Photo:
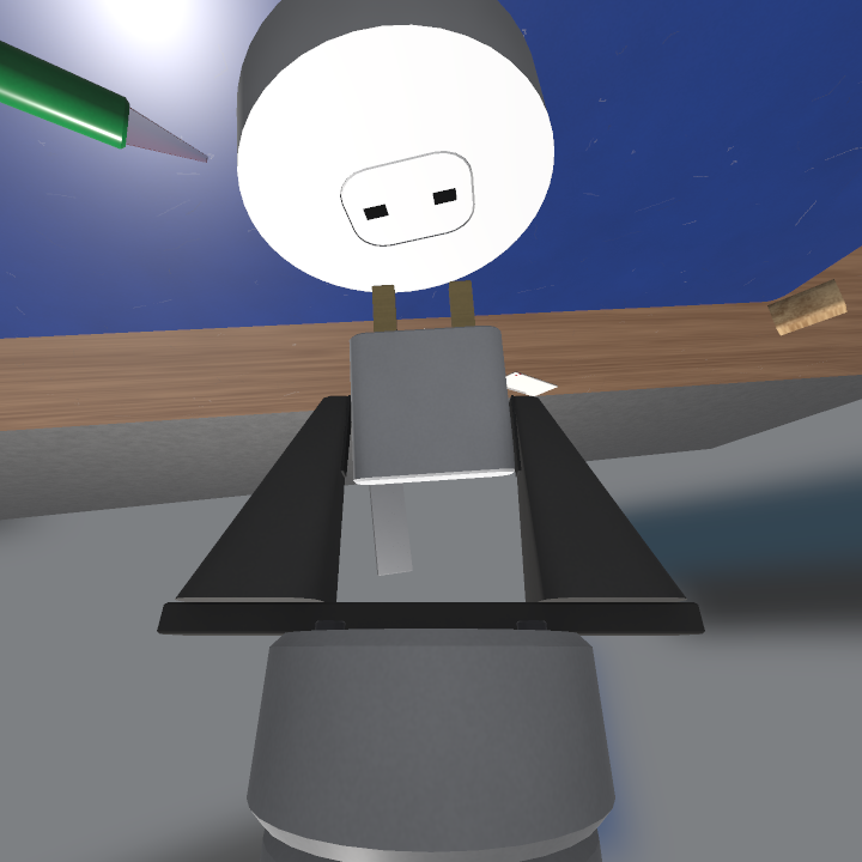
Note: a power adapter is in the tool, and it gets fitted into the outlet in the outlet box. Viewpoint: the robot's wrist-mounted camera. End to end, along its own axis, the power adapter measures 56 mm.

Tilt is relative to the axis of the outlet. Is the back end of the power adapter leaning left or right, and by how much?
Left, 4°
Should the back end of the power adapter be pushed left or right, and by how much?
Right, 4°
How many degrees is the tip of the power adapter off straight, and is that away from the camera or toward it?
4°, toward the camera
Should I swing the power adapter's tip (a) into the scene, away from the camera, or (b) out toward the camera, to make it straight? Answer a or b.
a
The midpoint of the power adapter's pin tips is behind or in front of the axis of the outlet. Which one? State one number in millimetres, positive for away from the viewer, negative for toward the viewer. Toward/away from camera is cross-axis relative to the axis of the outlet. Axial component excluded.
-1.4
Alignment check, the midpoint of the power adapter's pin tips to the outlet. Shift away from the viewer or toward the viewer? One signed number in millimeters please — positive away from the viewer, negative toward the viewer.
+1.4
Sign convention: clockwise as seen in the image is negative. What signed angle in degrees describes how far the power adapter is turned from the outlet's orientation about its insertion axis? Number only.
-9
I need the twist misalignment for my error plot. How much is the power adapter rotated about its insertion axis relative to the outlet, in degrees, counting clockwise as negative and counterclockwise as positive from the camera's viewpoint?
-9°
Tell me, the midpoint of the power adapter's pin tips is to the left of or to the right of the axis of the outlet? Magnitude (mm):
left, 0.1 mm
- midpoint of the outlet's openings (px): [410, 204]
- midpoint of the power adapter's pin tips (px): [421, 285]
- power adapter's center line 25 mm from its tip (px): [427, 367]
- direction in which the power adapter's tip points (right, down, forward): [-0.07, -0.98, 0.20]
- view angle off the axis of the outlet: 46 deg
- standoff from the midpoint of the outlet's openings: 30.4 mm
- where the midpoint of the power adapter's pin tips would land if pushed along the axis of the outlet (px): [409, 201]
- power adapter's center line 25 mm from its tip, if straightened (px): [433, 364]
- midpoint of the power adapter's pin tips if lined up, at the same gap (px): [422, 288]
